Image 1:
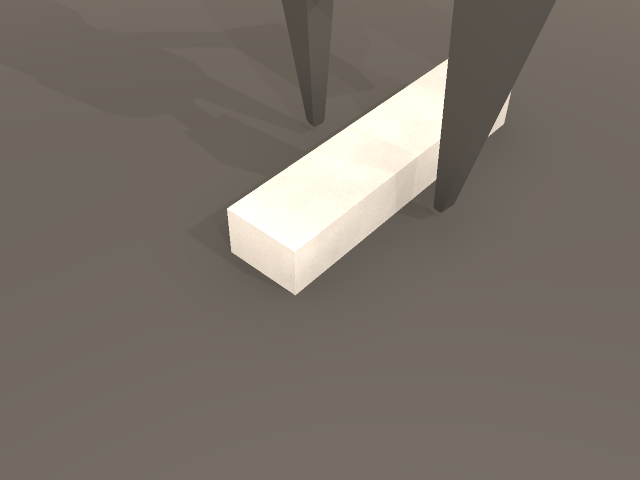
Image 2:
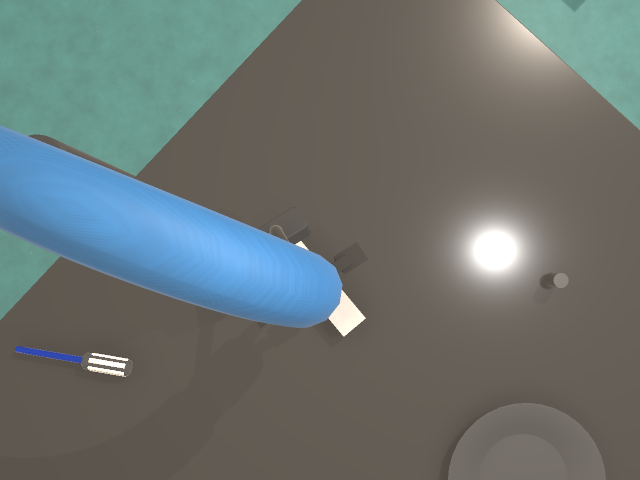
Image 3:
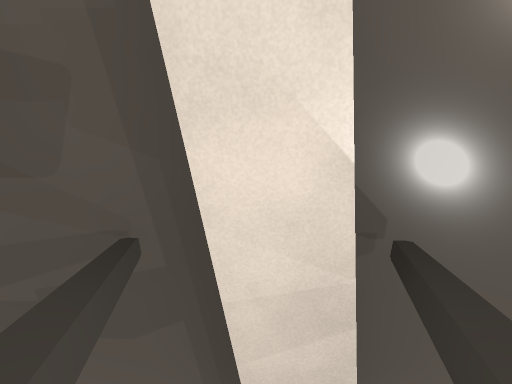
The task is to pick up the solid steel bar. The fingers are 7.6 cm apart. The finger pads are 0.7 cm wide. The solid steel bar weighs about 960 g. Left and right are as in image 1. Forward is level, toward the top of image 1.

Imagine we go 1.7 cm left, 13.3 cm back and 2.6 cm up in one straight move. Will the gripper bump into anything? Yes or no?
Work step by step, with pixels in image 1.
Path of the gripper's tip: (375, 162) to (345, 373)
Height above the table: 0.6 cm to 3.3 cm
After 4.8 cm, a finger hits the solid steel bar at (311, 152).
Answer: Yes
